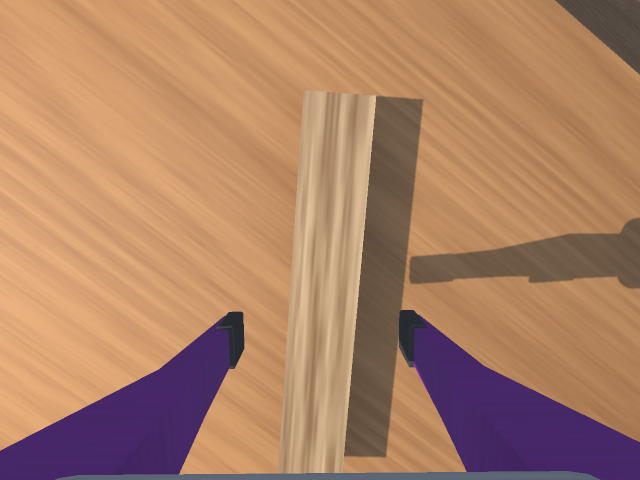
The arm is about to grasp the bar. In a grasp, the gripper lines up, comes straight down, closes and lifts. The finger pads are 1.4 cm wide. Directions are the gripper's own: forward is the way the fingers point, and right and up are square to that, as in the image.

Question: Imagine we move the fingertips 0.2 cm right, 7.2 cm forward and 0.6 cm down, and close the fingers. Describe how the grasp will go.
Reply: It's held firmly, and lifts cleanly.

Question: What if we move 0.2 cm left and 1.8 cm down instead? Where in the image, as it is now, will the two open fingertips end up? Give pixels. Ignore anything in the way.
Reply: (240, 371) and (392, 369)

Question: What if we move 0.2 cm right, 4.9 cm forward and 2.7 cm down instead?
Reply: (267, 346) and (383, 345)

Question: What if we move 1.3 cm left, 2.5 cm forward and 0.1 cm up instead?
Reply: (228, 310) and (362, 309)

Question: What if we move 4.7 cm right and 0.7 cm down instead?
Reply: (357, 346) and (511, 345)

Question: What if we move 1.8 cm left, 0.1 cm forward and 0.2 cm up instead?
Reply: (201, 325) and (355, 324)

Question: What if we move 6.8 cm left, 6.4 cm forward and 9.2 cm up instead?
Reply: (137, 129) and (253, 128)

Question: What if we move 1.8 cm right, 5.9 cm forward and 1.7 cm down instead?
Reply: (296, 321) and (408, 320)

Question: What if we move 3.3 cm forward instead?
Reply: (257, 307) and (385, 305)
